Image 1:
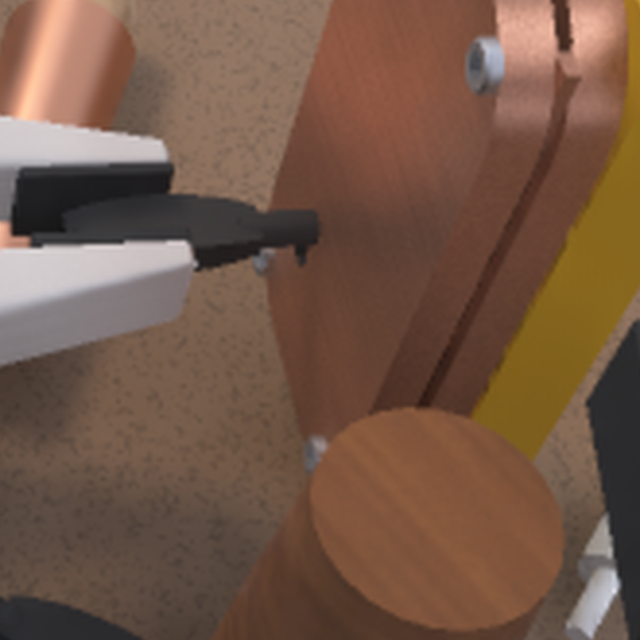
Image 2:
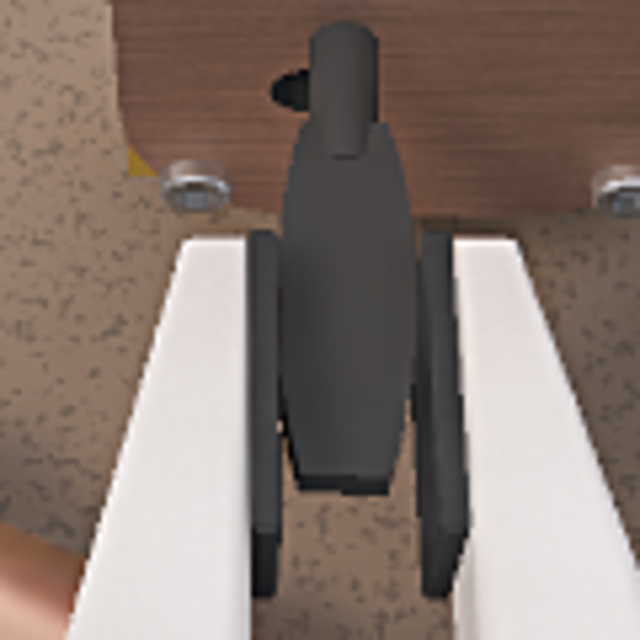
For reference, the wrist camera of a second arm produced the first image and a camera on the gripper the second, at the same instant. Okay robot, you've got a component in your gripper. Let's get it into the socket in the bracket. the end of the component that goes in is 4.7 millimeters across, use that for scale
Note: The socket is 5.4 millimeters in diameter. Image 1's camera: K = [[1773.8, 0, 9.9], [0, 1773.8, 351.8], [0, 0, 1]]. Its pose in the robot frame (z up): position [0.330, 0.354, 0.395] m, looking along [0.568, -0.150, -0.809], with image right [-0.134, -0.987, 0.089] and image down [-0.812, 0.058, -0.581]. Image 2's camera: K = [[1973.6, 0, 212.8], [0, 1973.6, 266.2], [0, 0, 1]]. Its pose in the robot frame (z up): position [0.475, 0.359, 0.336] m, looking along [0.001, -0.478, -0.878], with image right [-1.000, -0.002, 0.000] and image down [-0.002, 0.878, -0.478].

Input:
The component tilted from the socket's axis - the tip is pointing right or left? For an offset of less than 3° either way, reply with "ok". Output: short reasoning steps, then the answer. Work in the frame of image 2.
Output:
Tip at [343, 40]
30 mm back along its center line: [344, 450]
If it were straight, that would be at [353, 445]
The difference has a component of 9.1 px left
At about 16.39 px/mm, that's 9.1 / 16.39 = 0.6 mm
Its rear end leans asin(0.6 / 30) = 1° that way, so its tip points right
Answer: ok

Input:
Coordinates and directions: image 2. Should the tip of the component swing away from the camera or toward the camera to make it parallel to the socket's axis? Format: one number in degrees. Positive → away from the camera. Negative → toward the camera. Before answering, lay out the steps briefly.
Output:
Tip at [343, 40]
30 mm back along its center line: [344, 450]
If it were straight, that would be at [353, 445]
The difference has a component of 4.9 px away from the camera
At about 6.5 px/mm, that's 4.9 / 6.5 = 0.8 mm
Its rear end leans asin(0.8 / 30) = 2° that way, so its tip points toward the camera
Answer: 2

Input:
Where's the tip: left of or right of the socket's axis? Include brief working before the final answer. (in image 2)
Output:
Tip at [343, 40], socket at [307, 91]
Gap along the axis ≈ 0.2 mm
Pushed straight in, it lands at [343, 37]
Its miss has a component of 36.8 px right
Scale that way ≈ 14.36 px/mm
Offset = 36.8 / 14.36 = 2.6 mm
Answer: right

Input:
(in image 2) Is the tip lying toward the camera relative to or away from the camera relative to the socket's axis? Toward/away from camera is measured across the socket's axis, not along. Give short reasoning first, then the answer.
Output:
Image 2: tip at [343, 40], socket at [307, 91]
Image 1: tip at [314, 227], socket at [300, 246]
Let g be the gap along the axis, d the offset away from image 2's camera, and s the offset to the right in image 2
s ≈ 2.6 mm
In image 2 it looks -3.4 mm out along the axis: 0.83 g + 0.55 d - 0.01 s = -3.4
In image 1 it looks -2.4 mm across the axis (down is positive): 0.66 d + 0.75 s = -2.4
Solving: g = 0.3 mm, d = -6.6 mm
Answer: toward
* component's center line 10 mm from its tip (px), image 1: [237, 230]
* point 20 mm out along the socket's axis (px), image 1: [152, 253]
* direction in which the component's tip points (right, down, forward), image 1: [0.99, -0.05, 0.11]
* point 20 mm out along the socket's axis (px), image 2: [311, 343]
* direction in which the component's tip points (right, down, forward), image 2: [0.03, -0.89, 0.45]
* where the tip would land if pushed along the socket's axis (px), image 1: [316, 227]
